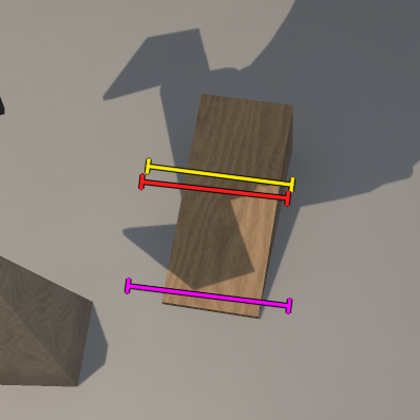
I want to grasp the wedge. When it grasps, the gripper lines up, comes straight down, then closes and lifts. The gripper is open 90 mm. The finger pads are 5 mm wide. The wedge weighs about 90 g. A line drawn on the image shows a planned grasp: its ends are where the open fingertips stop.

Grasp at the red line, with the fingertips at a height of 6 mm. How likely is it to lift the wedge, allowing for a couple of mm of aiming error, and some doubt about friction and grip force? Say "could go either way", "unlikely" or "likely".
likely
